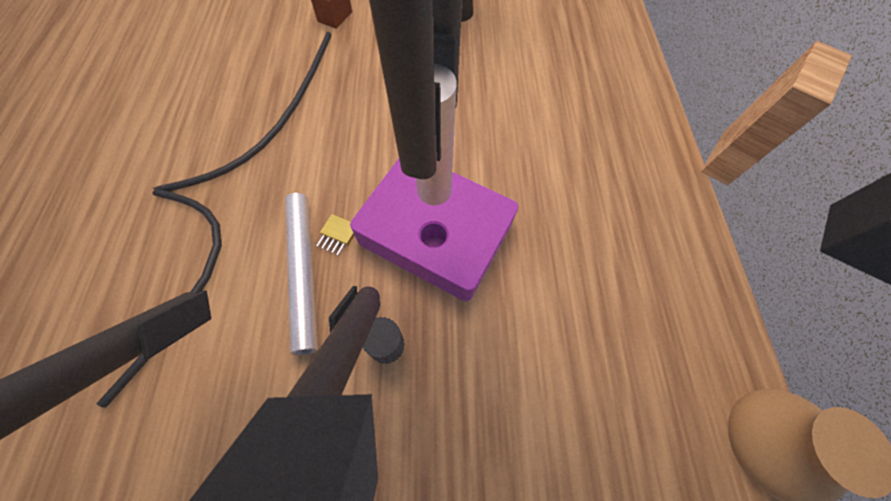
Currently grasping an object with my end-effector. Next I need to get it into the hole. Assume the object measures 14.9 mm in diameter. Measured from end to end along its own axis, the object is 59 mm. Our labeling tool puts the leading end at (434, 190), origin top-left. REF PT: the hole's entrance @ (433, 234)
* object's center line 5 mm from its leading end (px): (434, 184)
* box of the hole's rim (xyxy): [420, 222, 446, 246]
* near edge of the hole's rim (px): (433, 246)
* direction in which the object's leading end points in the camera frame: [-0.01, 0.36, 0.93]
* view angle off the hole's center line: 27°
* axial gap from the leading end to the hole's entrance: 51 mm
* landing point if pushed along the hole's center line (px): (435, 241)
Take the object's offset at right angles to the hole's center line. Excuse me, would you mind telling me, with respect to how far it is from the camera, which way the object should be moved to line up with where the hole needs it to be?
Farther from the camera
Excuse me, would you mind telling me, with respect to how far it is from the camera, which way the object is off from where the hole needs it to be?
Too near the camera
